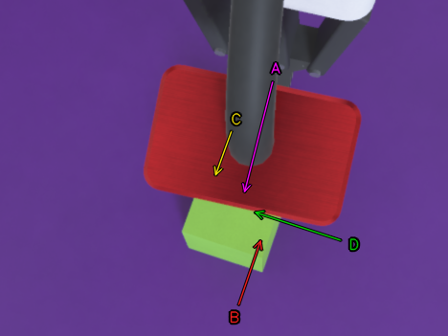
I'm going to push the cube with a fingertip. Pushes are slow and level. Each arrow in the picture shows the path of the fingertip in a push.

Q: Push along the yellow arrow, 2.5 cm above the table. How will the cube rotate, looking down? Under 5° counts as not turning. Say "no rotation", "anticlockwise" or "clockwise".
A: anticlockwise

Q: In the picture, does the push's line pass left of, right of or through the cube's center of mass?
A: Left of it

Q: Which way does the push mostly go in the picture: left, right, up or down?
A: down

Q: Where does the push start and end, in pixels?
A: From (231, 131) to (215, 174)
